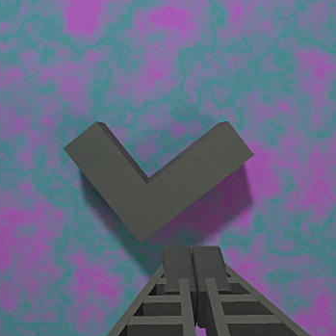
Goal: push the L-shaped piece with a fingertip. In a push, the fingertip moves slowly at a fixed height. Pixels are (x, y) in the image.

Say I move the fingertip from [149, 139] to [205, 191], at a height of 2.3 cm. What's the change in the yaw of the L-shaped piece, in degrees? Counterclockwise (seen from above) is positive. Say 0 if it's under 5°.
-38
